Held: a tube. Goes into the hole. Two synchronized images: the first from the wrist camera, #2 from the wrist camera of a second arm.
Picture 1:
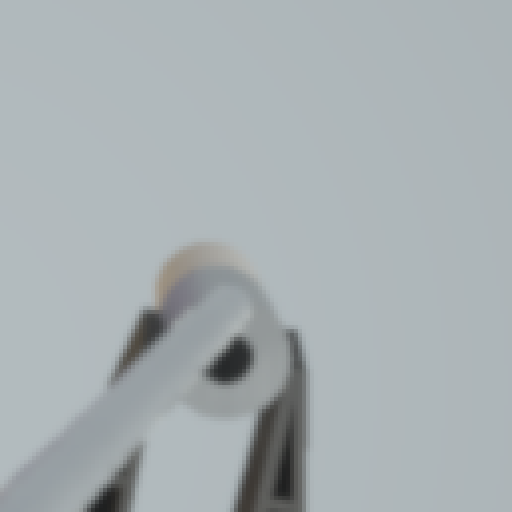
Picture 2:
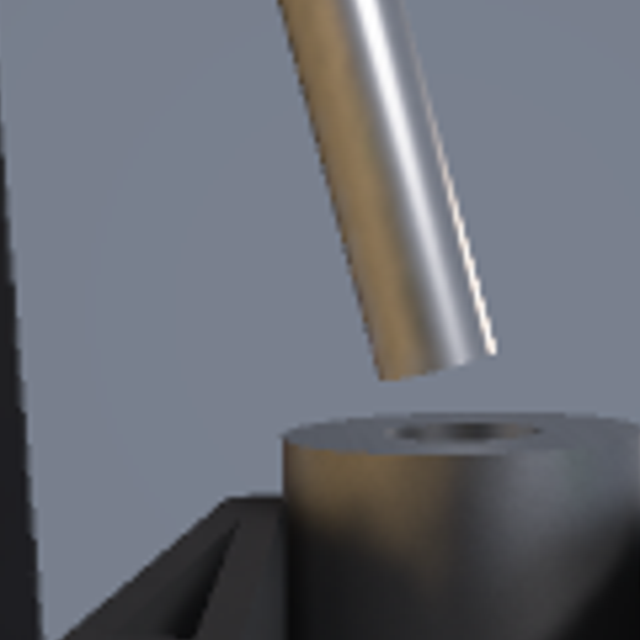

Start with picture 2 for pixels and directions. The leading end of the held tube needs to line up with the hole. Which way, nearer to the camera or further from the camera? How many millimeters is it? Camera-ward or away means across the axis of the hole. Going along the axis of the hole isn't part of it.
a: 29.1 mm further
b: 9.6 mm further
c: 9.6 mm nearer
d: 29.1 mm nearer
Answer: c

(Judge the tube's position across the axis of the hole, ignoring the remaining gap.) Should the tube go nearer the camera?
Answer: Yes

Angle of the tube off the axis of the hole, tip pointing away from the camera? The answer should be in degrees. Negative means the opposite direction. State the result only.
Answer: +1

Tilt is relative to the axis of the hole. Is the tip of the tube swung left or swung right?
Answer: It's swung right.

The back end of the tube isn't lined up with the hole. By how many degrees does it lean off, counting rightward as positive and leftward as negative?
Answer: -13°
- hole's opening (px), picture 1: (226, 358)
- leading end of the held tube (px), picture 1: (228, 307)
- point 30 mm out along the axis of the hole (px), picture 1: (239, 402)
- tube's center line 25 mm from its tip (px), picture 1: (201, 335)
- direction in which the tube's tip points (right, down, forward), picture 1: [0.37, -0.22, 0.90]
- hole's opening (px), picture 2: (462, 431)
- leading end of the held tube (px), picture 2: (437, 365)
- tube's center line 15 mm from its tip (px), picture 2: (378, 143)
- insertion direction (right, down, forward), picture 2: [0.02, 1.00, 0.06]
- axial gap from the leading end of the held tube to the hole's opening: 3.3 mm
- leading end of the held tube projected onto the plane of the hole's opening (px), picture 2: (438, 414)
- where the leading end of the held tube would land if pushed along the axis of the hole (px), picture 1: (227, 303)
